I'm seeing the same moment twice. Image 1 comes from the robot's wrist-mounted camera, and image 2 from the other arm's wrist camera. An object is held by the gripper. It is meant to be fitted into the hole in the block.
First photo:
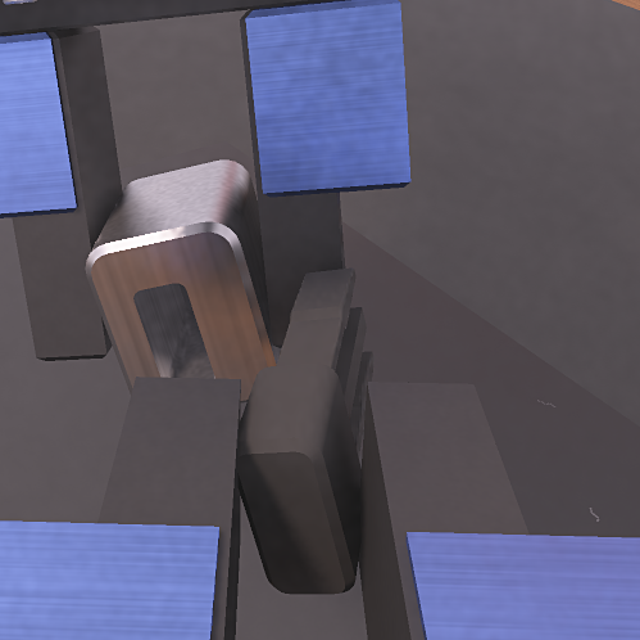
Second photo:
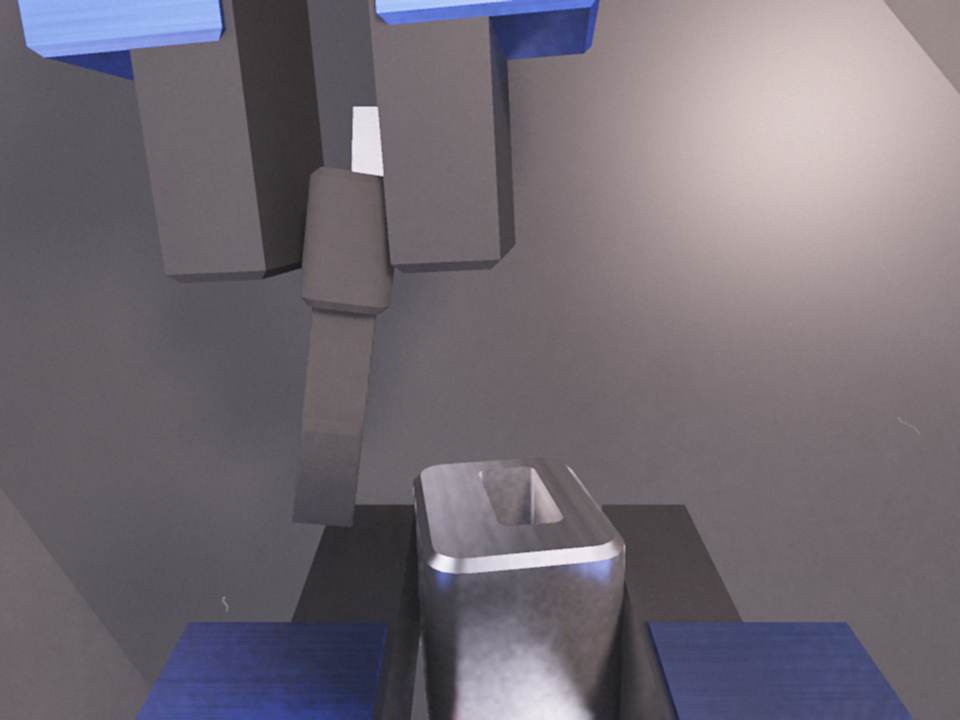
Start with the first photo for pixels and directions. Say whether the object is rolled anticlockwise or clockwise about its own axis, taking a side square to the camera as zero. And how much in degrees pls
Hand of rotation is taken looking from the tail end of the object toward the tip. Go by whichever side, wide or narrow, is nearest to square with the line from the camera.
anticlockwise, 22.7°
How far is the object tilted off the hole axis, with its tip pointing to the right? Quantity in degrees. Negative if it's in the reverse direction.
8.6
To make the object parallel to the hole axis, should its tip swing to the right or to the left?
left
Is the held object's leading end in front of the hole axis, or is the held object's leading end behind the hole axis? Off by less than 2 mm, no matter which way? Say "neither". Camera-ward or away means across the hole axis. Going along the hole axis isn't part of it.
in front
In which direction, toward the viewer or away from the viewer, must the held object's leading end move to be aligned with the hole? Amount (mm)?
away, 7.6 mm
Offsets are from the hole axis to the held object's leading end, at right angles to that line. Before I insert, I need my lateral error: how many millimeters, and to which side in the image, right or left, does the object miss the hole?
24.8 mm, right
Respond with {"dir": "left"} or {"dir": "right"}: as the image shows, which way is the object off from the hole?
{"dir": "right"}
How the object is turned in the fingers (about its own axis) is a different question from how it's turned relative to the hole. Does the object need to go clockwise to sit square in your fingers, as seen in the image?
Yes
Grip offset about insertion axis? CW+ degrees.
-14.5°
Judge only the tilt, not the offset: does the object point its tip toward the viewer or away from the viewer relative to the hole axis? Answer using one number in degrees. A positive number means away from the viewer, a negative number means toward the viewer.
-3.9
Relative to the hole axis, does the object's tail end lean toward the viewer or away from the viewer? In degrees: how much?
away, 3.9°
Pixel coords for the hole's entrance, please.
(175, 340)
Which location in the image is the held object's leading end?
(340, 317)
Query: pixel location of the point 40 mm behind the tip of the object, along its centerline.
(295, 509)
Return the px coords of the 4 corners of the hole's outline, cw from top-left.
(130, 292), (183, 281), (218, 386), (167, 396)
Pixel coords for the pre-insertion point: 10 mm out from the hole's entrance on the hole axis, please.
(165, 376)
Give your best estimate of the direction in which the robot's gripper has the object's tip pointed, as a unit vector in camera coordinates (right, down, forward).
[0.22, -0.44, 0.87]
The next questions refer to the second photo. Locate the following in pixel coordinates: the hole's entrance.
(517, 493)
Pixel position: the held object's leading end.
(327, 498)
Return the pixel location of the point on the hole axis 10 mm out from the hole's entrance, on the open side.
(517, 424)
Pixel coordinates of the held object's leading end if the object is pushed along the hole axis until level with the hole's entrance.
(328, 504)
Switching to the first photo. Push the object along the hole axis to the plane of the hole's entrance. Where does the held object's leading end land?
(340, 314)
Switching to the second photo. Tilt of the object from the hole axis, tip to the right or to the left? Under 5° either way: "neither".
left
